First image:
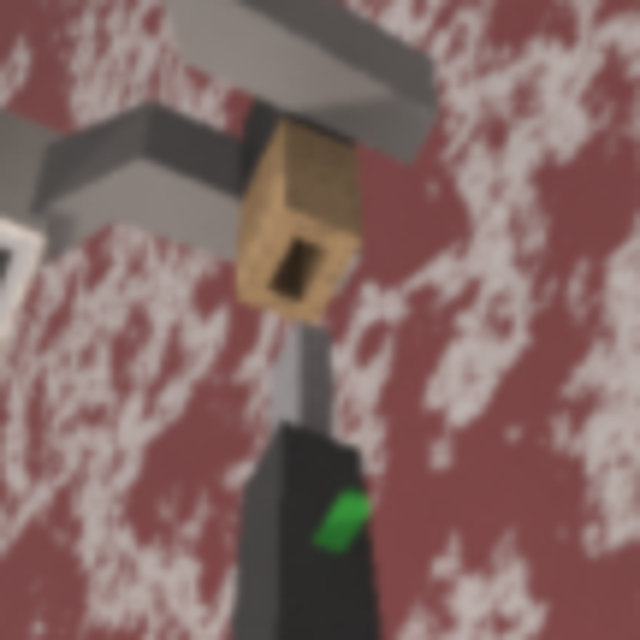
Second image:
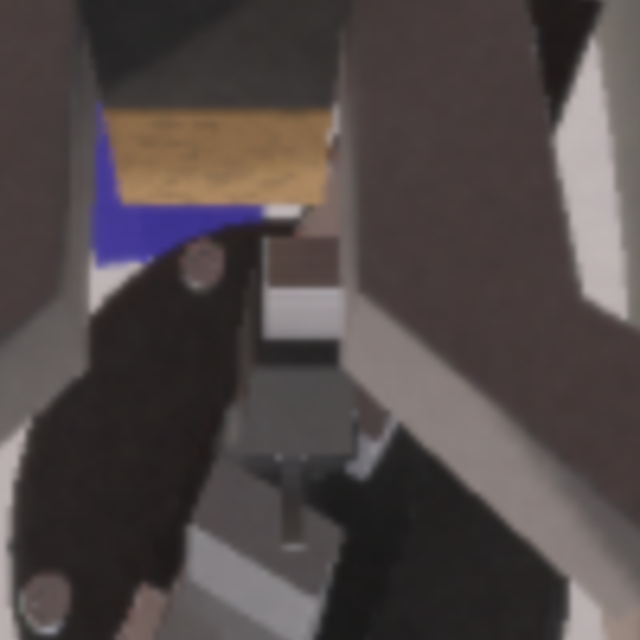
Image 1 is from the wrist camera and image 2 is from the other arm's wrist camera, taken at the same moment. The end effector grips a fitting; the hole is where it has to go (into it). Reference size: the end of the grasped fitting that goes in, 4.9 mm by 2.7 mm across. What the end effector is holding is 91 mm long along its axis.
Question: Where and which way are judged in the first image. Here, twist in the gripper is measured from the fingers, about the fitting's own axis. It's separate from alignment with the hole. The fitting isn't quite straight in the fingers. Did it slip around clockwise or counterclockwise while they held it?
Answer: It slipped around clockwise, 26.7 degrees.
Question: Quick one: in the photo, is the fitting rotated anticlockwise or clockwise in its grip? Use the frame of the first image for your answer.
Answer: It's rotated clockwise in its grip.
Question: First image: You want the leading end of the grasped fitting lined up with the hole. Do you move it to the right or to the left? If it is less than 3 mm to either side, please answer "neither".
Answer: neither
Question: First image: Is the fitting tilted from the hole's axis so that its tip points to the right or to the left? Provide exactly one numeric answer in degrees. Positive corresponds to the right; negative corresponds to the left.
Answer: 0.0
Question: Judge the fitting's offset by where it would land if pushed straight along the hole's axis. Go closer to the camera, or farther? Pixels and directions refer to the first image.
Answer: Farther.
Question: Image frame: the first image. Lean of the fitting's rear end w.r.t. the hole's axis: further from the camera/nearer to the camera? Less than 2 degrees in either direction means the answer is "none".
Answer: none
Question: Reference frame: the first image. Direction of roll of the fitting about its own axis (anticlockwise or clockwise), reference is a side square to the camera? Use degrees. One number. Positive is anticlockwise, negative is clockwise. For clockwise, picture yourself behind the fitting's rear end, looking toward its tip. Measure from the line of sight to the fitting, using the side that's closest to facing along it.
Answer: -25.7
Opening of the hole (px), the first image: (298, 270)
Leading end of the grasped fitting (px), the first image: (300, 350)
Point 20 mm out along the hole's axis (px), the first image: (299, 420)
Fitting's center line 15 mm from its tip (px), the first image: (301, 484)
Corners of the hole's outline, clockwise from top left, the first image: (294, 234), (331, 250), (302, 304), (265, 289)
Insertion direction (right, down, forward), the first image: [0.01, -0.73, 0.69]
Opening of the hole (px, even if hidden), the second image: (222, 123)
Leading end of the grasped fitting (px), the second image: (310, 262)
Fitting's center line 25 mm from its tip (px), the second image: (299, 350)
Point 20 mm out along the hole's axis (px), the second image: (226, 226)
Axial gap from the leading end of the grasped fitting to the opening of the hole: 0.0186 m
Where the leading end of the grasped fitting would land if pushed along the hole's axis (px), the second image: (321, 171)
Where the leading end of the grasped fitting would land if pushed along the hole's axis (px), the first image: (298, 213)
